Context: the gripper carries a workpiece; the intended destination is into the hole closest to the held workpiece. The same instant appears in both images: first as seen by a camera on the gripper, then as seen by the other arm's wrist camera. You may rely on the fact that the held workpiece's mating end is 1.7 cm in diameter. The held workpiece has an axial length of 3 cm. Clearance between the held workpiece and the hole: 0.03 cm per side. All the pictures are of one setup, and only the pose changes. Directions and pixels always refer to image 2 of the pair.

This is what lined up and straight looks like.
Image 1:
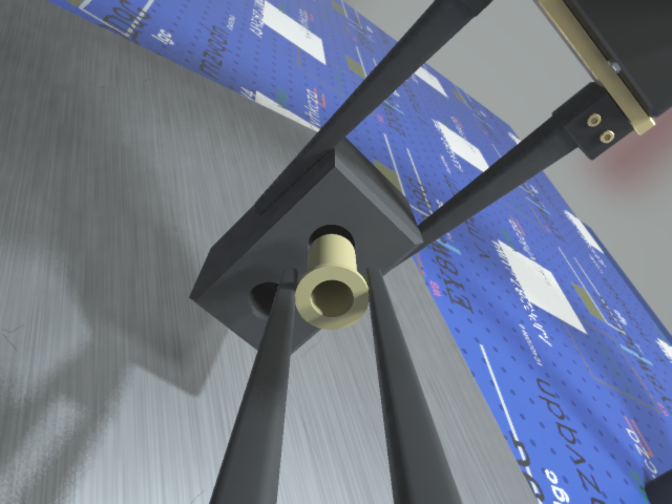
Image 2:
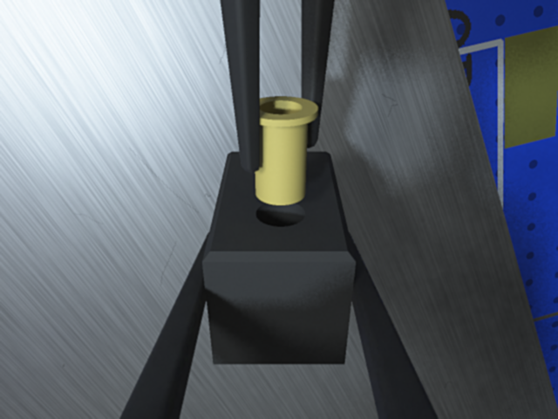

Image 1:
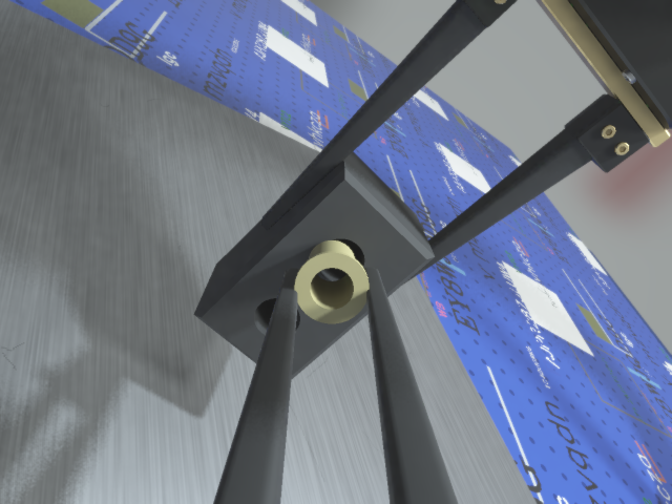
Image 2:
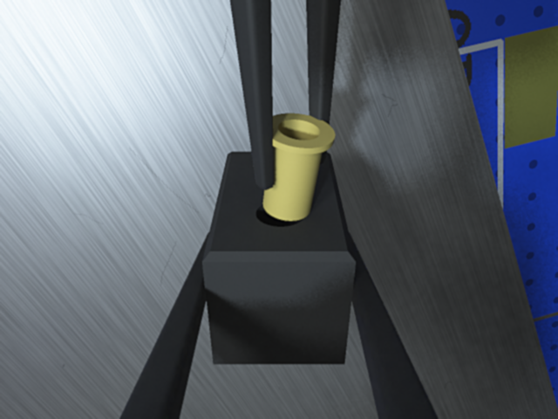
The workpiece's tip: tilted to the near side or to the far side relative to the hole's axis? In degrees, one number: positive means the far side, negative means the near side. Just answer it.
6

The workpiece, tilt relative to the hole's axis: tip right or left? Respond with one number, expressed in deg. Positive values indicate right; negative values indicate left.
-7

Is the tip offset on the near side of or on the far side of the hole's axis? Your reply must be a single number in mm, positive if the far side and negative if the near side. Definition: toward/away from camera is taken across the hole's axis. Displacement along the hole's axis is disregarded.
2.4
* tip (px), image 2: (286, 205)
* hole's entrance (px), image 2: (280, 213)
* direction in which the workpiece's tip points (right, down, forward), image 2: [-0.12, 0.79, 0.60]

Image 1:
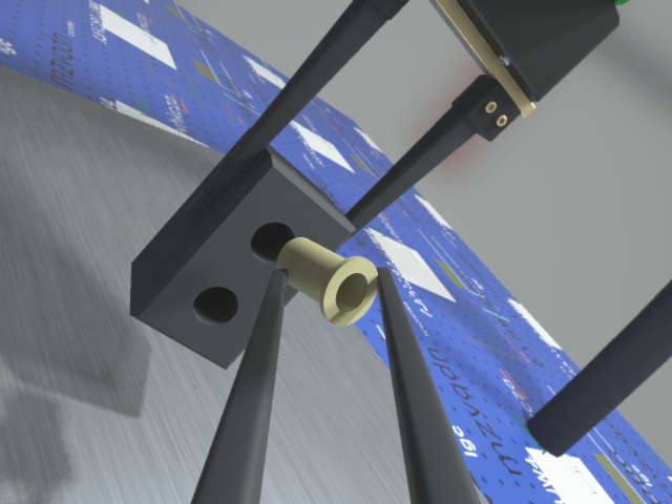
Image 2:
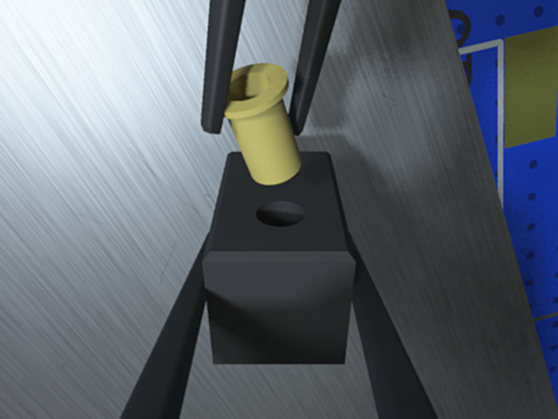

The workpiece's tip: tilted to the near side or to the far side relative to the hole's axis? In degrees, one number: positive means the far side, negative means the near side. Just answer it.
16

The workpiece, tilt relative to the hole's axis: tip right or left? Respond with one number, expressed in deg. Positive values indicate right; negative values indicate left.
15

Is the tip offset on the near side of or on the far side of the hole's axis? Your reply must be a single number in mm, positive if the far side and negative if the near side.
-4.2
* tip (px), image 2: (276, 165)
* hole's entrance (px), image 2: (280, 213)
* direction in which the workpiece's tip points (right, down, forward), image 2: [0.26, 0.66, 0.71]
